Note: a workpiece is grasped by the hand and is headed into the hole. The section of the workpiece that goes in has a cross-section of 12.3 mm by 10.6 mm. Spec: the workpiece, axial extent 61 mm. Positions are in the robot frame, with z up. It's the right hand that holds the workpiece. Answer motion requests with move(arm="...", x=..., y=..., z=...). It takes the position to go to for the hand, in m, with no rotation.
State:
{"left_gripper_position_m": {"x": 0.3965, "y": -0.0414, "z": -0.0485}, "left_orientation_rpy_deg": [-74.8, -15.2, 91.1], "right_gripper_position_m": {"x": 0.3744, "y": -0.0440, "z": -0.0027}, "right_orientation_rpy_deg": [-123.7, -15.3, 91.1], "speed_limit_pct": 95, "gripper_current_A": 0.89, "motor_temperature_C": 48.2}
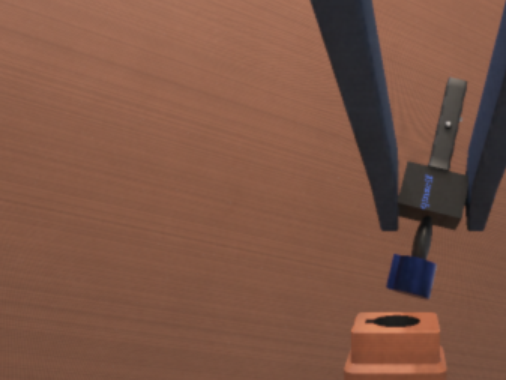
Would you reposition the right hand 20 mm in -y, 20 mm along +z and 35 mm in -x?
move(arm="right", x=0.3394, y=-0.0640, z=0.0173)
